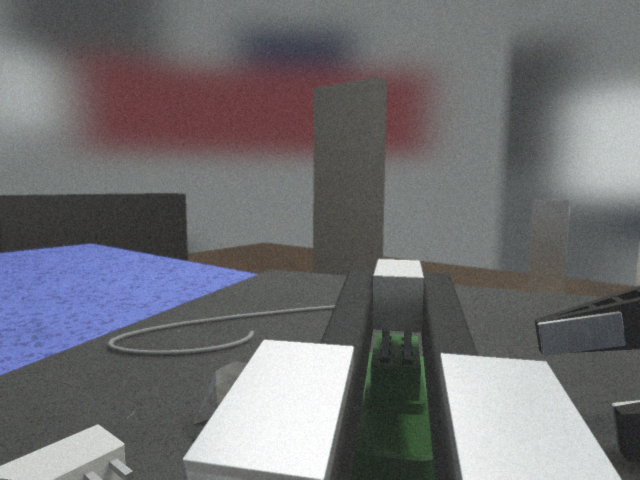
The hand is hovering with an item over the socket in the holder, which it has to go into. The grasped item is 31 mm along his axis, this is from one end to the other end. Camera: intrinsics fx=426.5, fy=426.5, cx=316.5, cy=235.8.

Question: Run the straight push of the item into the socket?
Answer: Yes. It's lined up and straight, so push it straight in.
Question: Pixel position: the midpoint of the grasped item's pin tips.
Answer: (396, 344)
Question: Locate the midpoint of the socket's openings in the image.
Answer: (396, 348)
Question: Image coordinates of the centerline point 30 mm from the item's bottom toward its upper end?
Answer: (398, 268)
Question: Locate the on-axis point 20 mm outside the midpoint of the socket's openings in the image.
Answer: (397, 298)
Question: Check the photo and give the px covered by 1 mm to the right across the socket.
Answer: 2.6
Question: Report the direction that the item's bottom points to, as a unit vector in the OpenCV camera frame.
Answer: [0.00, 0.99, 0.12]
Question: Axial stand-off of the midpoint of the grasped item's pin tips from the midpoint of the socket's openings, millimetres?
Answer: 1.6 mm
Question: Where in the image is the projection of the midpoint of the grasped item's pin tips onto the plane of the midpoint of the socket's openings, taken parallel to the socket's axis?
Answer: (396, 348)
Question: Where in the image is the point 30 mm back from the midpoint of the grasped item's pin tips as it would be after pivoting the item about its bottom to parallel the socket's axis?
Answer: (398, 268)
